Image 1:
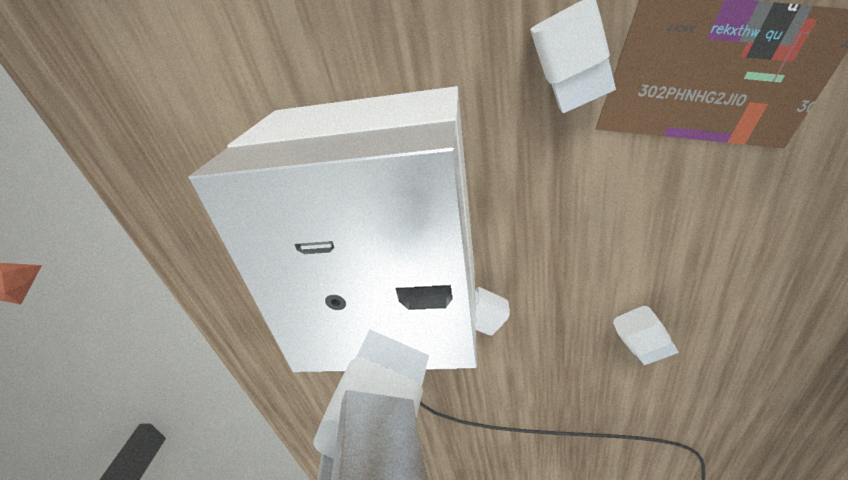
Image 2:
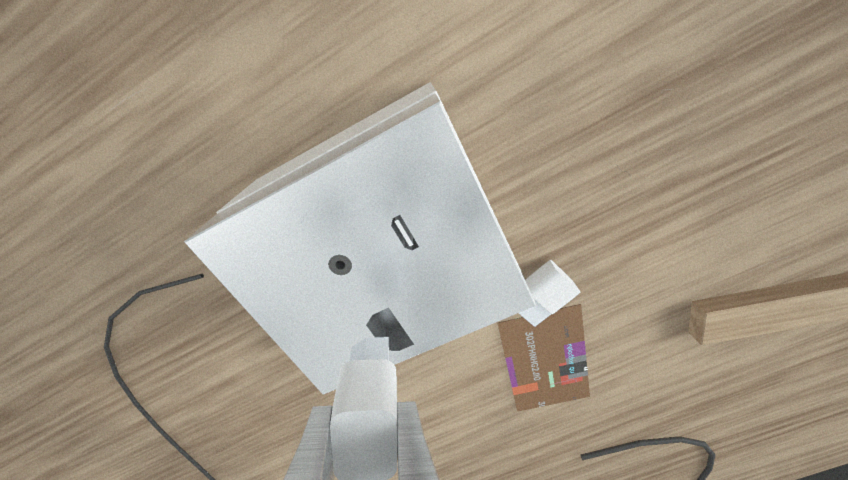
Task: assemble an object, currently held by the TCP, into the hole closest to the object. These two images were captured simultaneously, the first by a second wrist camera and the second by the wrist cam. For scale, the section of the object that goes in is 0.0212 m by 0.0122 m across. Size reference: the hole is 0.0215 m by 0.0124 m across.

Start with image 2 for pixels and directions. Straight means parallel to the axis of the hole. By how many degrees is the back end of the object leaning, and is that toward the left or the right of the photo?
2°, toward the right.
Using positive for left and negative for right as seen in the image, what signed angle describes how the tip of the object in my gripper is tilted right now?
2°
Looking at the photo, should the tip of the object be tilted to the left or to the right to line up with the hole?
To the right.
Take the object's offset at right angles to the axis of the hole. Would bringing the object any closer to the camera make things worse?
Yes
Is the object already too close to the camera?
Yes
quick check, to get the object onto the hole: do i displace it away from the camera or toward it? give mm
away from the camera, 6.6 mm
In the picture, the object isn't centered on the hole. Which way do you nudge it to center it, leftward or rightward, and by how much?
Rightward, 5.2 mm
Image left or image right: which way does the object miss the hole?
Image left
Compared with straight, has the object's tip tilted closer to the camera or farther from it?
Farther from the camera.
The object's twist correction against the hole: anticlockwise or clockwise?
The twist correction is anticlockwise.
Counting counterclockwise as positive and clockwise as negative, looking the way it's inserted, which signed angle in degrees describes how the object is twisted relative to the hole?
-28°
